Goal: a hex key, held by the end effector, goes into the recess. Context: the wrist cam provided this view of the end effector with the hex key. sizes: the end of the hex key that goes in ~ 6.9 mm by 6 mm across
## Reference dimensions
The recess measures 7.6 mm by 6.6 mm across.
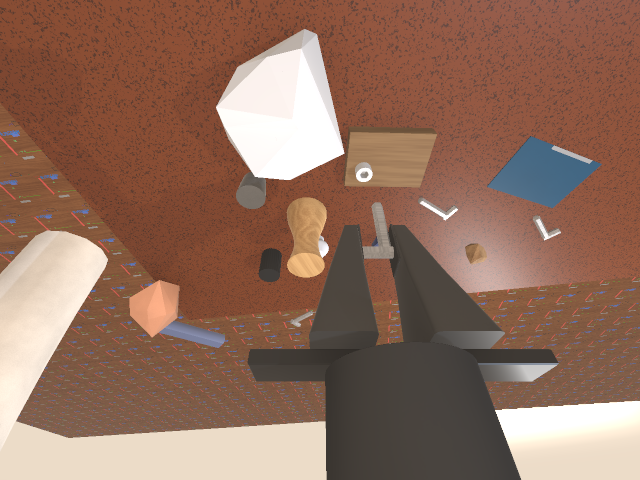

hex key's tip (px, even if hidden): [376, 205]
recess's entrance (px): [364, 175]
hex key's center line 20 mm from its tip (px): [381, 228]
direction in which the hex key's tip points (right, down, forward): [0.01, -0.73, 0.68]
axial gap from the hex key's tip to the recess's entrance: 71.8 mm
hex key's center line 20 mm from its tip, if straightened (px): [382, 226]
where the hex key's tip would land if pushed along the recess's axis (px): [362, 151]

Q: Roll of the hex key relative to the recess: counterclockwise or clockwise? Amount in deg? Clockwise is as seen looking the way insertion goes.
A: Unclear from this view: probably between 18.0 deg clockwise and 16.0 deg counterclockwise. I'd look again from closer, or from another side.

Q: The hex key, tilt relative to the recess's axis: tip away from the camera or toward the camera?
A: toward

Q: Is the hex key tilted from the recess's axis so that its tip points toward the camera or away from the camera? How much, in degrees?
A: 2.3 deg toward

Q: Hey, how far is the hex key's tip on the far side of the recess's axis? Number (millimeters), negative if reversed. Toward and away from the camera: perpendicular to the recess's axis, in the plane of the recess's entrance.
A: -22.0

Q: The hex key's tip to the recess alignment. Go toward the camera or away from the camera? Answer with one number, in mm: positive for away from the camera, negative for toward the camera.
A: +22.0
